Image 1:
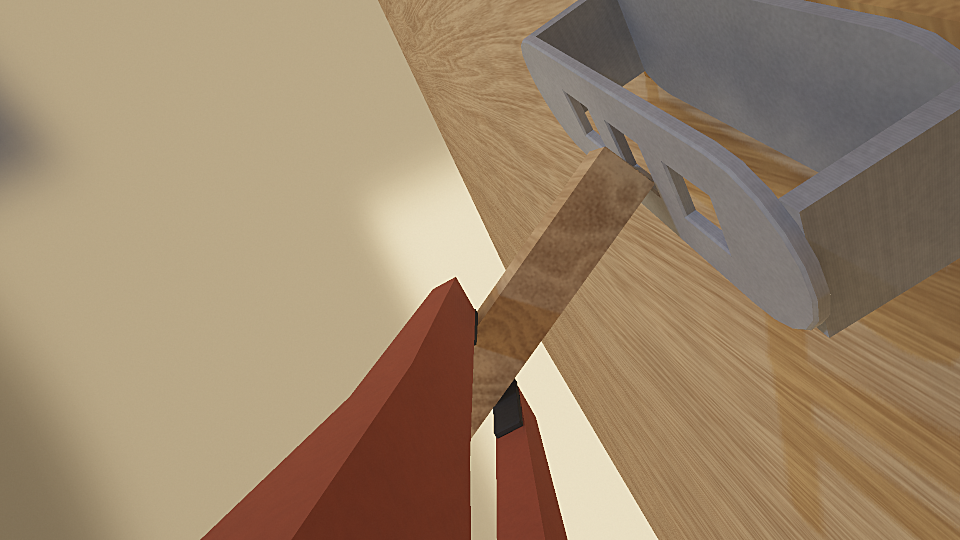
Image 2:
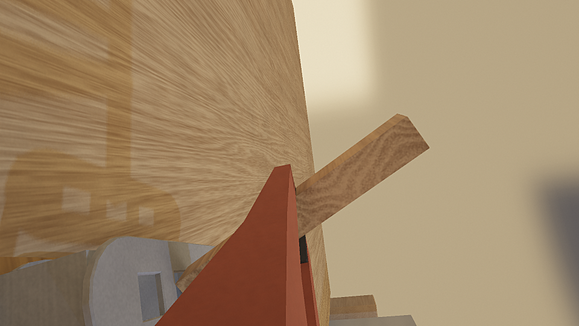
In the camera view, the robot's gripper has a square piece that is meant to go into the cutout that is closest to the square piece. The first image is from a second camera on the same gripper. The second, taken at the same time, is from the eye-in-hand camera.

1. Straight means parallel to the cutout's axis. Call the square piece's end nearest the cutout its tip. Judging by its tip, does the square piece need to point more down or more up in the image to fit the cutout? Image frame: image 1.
down
